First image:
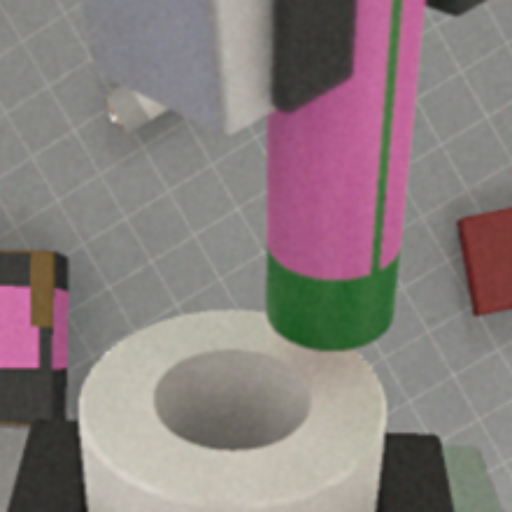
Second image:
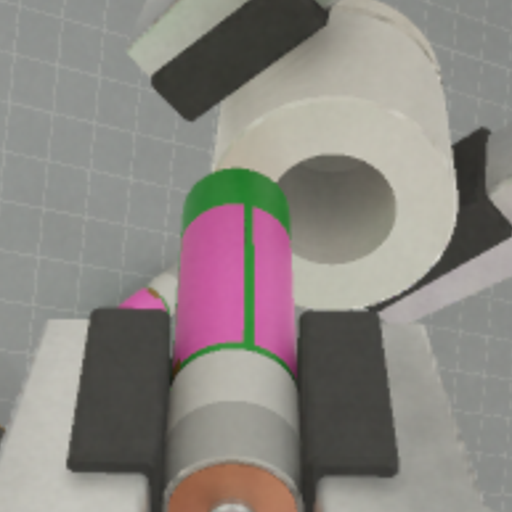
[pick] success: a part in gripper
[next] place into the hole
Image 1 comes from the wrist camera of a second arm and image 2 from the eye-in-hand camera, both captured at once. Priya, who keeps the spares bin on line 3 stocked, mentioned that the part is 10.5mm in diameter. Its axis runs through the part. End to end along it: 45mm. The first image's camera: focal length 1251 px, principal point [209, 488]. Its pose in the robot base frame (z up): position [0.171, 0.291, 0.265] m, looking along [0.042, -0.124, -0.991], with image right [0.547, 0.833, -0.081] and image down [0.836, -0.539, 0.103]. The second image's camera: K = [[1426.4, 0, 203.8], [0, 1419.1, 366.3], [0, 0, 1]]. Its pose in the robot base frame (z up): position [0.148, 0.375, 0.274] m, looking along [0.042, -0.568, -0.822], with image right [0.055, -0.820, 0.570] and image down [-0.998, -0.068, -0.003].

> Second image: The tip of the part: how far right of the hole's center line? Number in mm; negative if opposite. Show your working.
Tip at [236, 213], hole at [332, 210]
Gap along the axis ≈ 4.4 mm
Pushed straight in, it lands at [238, 190]
Its miss has a component of 94.5 px left
Scale that way ≈ 9.94 px/mm
Offset = 94.5 / 9.94 = 9.5 mm
=> -9.5

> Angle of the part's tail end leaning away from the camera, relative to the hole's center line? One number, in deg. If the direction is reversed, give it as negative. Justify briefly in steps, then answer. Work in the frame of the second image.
If it were straight, the part would be seen about 31° from end-on
It's seen about 30° from end-on
Its tail end leans 31 - 30 = 1° closer to the camera, so its tip points farther from the camera
=> -1

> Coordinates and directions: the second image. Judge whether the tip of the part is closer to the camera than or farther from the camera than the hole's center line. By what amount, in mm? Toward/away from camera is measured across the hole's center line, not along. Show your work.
The second image: tip at [236, 213], hole at [332, 210]
The first image: tip at [329, 314], hole at [232, 397]
Let g be the gap along the axis, d the offset away from the second image's camera, and s the offset to the right in the second image
s ≈ -9.5 mm
In the second image it looks 0.2 mm out along the axis: 0.51 g + 0.86 d + 0.06 s = 0.2
In the first image it looks 7.0 mm out along the axis: 0.77 g + 0.44 d - 0.46 s = 7.0
Solving: g = 4.4 mm, d = -1.7 mm
=> 1.7 mm closer

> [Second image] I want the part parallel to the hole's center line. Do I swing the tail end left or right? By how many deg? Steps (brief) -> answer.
Tip at [236, 213]
30 mm back along its center line: [233, 398]
If it were straight, that would be at [215, 401]
The difference has a component of 17.8 px right
At about 12.32 px/mm, that's 17.8 / 12.32 = 1.4 mm
Its tail end leans asin(1.4 / 30) = 3° that way, so its tip points left
=> 3° left
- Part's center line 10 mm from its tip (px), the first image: [334, 210]
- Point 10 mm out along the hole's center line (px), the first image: [233, 296]
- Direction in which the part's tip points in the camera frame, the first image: [0.03, 0.69, 0.72]
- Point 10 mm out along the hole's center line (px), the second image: [331, 264]
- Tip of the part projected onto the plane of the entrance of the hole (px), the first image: [326, 356]

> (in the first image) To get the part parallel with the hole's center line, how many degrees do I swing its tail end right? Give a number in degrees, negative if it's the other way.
1
